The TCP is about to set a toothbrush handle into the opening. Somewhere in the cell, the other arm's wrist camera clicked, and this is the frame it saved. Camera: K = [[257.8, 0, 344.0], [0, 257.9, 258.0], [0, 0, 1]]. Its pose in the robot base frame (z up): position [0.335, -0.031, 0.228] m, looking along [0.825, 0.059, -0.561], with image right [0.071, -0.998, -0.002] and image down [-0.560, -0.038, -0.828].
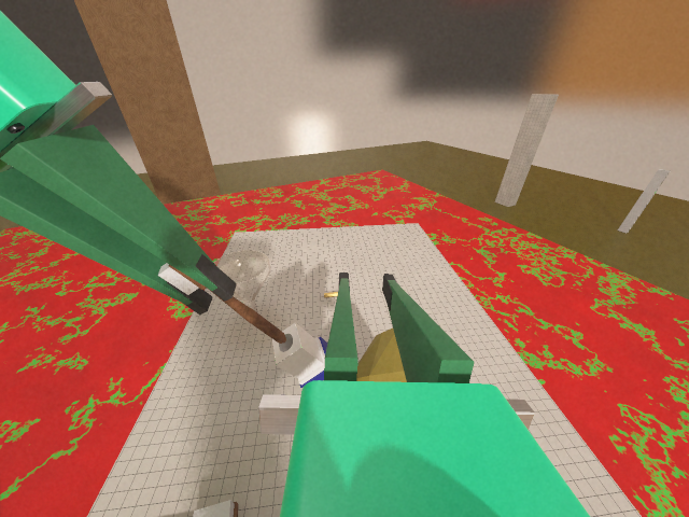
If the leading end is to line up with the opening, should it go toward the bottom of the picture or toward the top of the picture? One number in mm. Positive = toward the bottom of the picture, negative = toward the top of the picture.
+0.9

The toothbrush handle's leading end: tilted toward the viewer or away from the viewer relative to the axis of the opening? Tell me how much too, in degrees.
0.0°

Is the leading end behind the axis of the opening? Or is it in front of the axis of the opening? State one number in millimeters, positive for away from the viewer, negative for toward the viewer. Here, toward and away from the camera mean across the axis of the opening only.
-1.8

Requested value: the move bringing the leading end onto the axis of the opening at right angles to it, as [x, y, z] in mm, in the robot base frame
[0.5, 1.8, -0.8]

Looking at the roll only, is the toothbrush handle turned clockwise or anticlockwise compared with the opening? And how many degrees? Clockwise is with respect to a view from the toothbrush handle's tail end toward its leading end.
Hard to tell from this view: probably between 8.0° clockwise and 23.0° anticlockwise. I'd look again from closer, or from another side.

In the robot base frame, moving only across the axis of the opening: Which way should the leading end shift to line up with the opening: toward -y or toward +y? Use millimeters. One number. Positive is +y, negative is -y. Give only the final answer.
+1.8

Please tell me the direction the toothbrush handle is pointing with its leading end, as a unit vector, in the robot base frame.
[0.19, -0.44, -0.88]

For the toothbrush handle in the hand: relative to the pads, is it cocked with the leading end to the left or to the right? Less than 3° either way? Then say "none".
none

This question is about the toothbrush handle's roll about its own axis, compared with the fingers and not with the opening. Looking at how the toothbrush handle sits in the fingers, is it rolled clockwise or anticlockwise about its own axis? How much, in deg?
Hard to tell from this view: somewhere between 1.0° anticlockwise and 33.0° anticlockwise. A closer look or another angle would help.
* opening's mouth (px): (285, 342)
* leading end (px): (284, 339)
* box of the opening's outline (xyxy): [278, 333, 293, 352]
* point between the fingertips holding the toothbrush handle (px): (218, 299)
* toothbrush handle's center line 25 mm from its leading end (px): (264, 325)
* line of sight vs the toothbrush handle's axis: 47.9°
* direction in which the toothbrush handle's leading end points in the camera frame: [0.45, 0.63, 0.63]
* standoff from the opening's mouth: 5.2 mm
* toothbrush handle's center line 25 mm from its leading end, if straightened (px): (264, 325)
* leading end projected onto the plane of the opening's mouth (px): (287, 342)
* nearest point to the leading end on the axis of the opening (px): (282, 339)
